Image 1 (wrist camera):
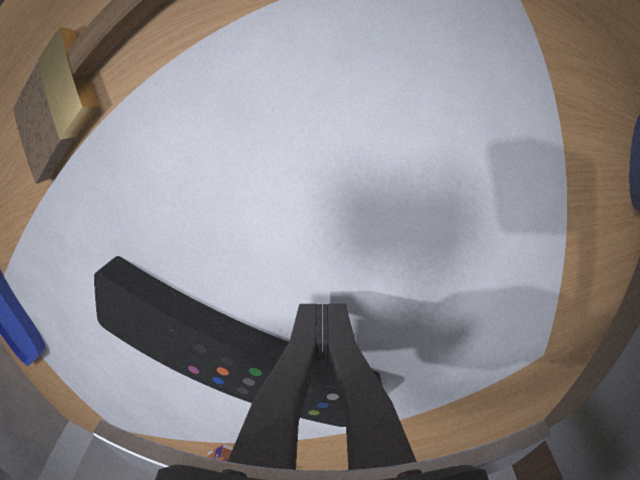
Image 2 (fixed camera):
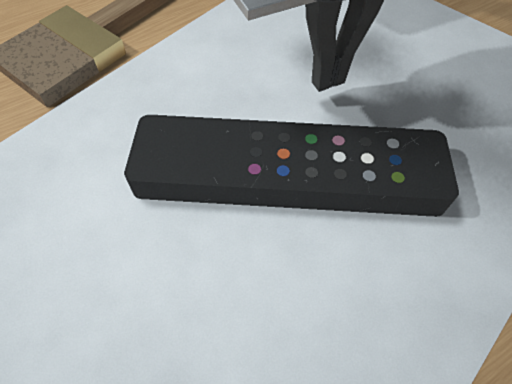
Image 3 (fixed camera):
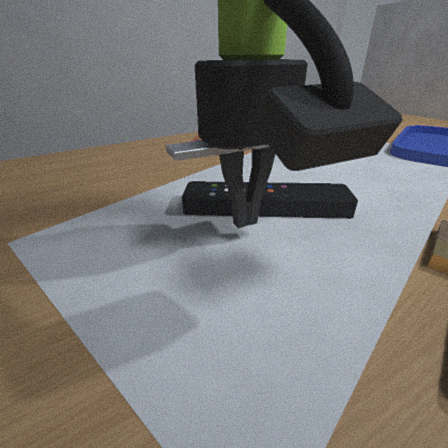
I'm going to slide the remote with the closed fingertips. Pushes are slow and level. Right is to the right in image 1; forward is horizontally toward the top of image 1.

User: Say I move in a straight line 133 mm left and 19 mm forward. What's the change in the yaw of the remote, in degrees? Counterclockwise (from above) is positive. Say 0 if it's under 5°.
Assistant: 0

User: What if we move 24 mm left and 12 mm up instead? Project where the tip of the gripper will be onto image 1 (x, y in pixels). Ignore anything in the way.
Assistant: (263, 329)

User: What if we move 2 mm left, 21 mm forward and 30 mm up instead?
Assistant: (314, 322)
